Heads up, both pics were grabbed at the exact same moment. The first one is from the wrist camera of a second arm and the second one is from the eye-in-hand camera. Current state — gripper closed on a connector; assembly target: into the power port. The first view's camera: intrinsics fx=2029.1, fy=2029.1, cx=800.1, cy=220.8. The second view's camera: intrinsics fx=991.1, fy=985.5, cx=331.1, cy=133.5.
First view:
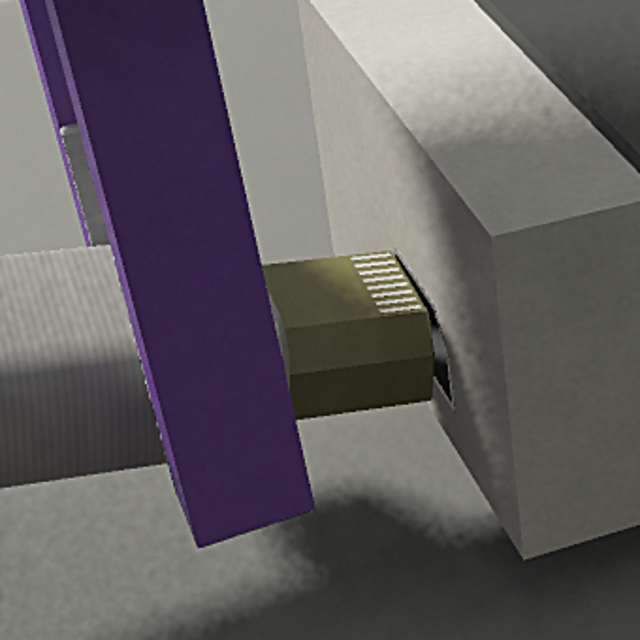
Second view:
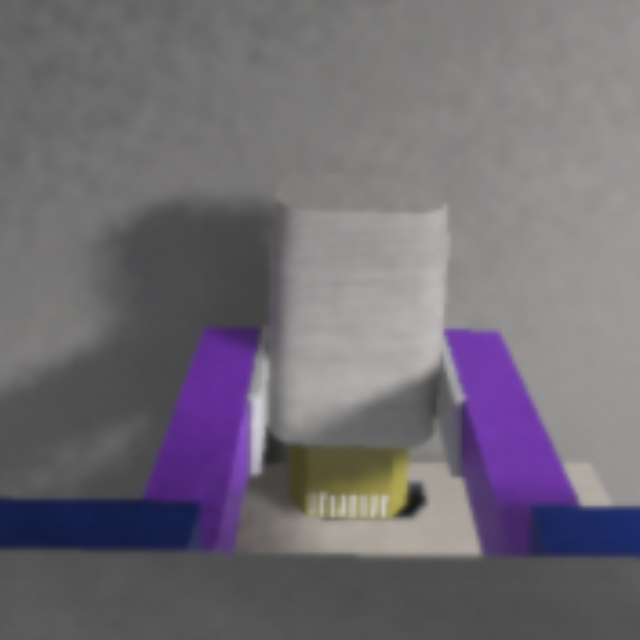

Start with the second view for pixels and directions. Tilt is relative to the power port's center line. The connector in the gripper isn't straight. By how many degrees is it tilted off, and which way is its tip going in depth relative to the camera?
8°, tip away from the camera

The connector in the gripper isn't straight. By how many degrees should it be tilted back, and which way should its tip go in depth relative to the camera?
8°, tip toward the camera

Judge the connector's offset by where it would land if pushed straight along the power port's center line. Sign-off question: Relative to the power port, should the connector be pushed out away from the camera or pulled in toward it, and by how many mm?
Out away from the camera, 2.5 mm

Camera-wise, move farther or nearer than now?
Farther

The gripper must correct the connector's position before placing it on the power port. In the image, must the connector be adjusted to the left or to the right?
To the right

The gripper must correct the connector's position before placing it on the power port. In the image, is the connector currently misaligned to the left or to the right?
To the left

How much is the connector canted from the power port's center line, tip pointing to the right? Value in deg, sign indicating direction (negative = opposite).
-1

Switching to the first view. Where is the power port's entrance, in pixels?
[419, 320]

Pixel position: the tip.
[409, 317]

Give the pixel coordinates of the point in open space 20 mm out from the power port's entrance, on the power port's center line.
[196, 377]

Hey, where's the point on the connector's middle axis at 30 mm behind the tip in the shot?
[50, 362]

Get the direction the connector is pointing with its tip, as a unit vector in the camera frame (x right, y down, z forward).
[0.89, -0.10, 0.44]

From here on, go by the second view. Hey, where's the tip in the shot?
[347, 499]

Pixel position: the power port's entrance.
[366, 500]

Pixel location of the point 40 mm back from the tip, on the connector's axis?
[359, 230]

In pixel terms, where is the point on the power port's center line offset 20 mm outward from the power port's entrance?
[370, 365]

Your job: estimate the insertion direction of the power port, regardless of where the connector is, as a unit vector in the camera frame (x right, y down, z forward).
[-0.02, 0.98, 0.21]

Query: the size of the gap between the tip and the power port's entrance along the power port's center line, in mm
1.6 mm

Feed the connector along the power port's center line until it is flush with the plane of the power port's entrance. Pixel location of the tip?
[346, 510]

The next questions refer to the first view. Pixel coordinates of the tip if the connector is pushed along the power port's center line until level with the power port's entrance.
[426, 313]
